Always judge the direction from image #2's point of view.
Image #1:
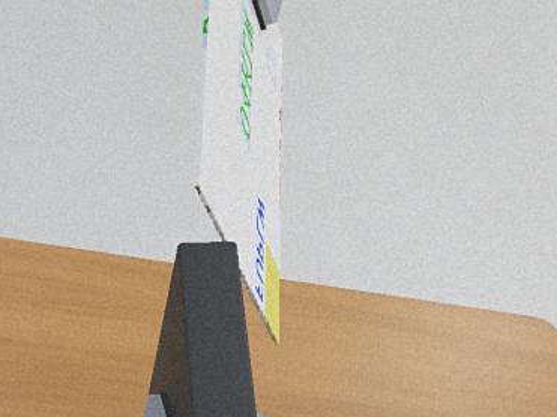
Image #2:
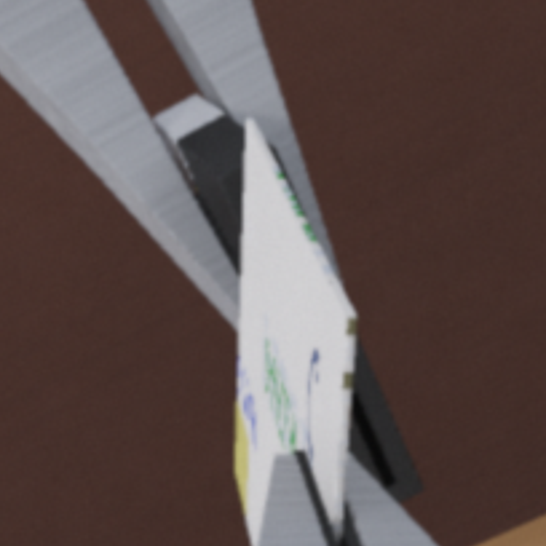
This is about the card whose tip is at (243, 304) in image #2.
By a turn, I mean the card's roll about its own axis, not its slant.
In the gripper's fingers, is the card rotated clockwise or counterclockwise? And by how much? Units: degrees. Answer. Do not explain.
0 degrees
